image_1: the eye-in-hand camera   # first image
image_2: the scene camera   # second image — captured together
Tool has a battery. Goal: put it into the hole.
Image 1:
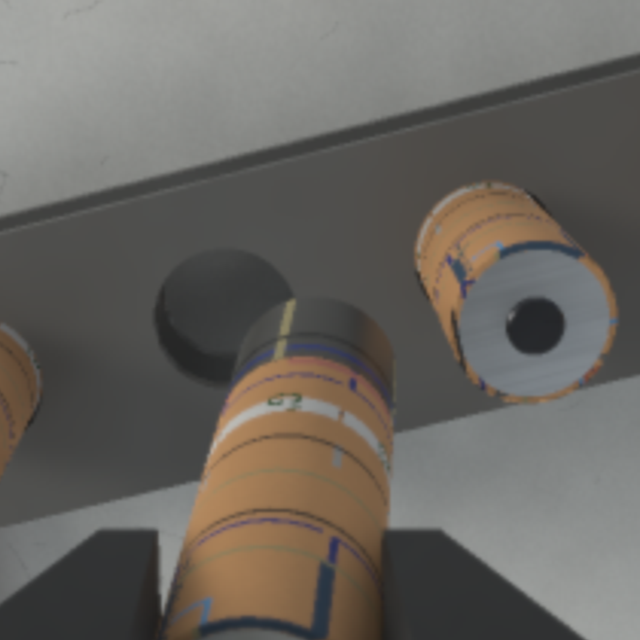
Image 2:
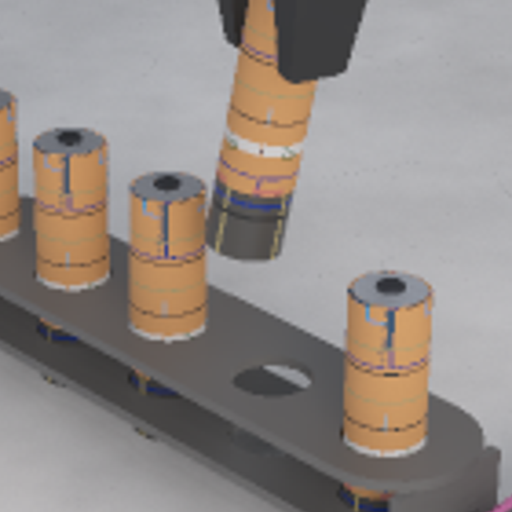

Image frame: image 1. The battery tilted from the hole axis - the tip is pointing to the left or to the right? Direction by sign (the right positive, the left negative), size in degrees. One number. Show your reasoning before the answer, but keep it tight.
Tip at (317, 370)
50 mm back along its center line: (276, 610)
If it were straight, that would be at (335, 541)
The difference has a component of 59.1 px to the left
At about 11.95 px/mm, that's 59.1 / 11.95 = 4.9 mm
Its back end leans asin(4.9 / 50) = 6° that way, so its tip points to the right
Answer: 6
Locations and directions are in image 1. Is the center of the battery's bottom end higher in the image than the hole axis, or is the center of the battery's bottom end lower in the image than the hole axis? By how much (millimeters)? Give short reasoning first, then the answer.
Tip at (317, 370), hole at (226, 320)
Gap along the axis ≈ 29.6 mm
Pushed straight in, it lands at (310, 308)
Its miss has a component of 11.2 px toward the top of the picture
Scale that way ≈ 7.3 px/mm
Offset = 11.2 / 7.3 = 1.5 mm
Answer: Higher, 1.5 mm
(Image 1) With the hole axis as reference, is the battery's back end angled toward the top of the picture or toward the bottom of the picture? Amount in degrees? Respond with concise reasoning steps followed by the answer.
Tip at (317, 370)
50 mm back along its center line: (276, 610)
If it were straight, that would be at (335, 541)
The difference has a component of 71.9 px toward the bottom of the picture
At about 10.89 px/mm, that's 71.9 / 10.89 = 6.6 mm
Its back end leans asin(6.6 / 50) = 8° that way, so its tip points toward the top of the picture
Answer: Down, 8 degrees
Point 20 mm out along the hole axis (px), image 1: (221, 361)
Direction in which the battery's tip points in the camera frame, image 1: [0.08, -0.50, 0.87]
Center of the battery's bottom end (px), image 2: (242, 243)
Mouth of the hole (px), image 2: (271, 375)
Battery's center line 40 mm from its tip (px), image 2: (274, 87)
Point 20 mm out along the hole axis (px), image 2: (272, 299)
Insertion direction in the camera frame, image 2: [0.01, 0.89, 0.45]
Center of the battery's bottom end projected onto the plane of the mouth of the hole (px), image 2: (241, 356)
